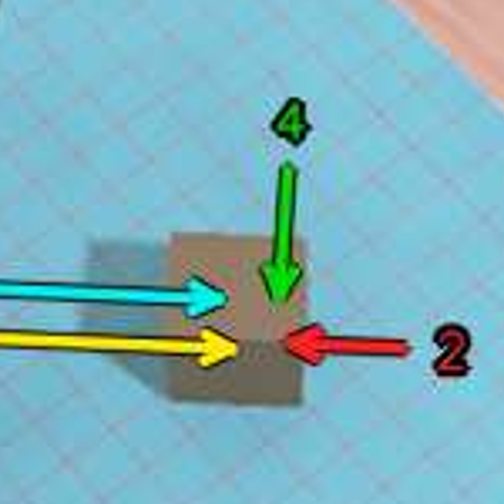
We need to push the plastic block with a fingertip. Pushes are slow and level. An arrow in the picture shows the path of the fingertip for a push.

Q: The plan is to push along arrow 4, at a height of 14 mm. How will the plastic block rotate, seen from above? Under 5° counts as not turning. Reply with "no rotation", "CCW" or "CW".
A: CW
